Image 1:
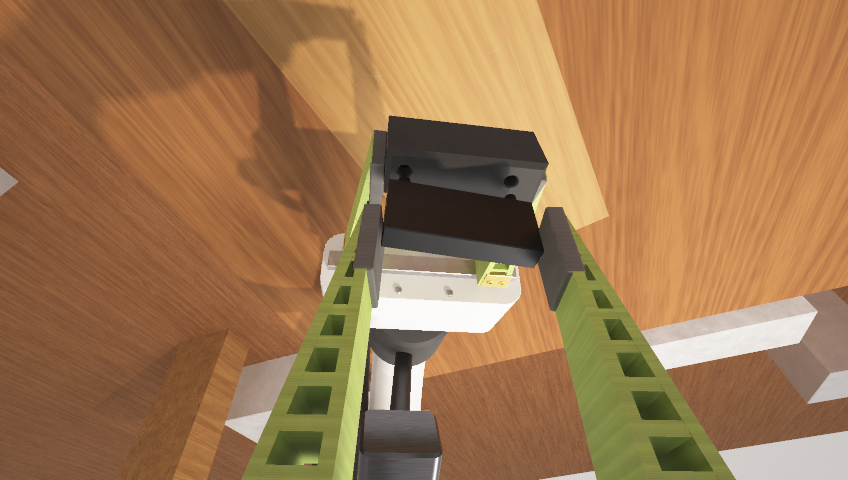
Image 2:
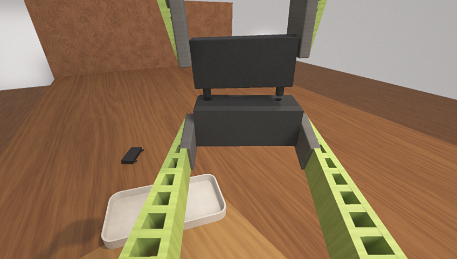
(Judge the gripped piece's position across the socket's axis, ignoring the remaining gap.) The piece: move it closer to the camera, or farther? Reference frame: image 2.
Farther

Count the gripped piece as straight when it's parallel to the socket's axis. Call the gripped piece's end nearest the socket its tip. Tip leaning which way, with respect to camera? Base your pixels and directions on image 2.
Away from the camera.

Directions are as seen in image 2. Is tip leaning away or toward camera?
away

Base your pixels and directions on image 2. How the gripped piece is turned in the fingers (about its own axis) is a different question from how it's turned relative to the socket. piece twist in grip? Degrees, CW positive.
+11°

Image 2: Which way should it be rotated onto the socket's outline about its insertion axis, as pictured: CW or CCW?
CCW

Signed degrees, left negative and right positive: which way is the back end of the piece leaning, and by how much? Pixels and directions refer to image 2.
-3°

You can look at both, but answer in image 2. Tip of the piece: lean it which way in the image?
Left

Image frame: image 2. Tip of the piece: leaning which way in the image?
Right
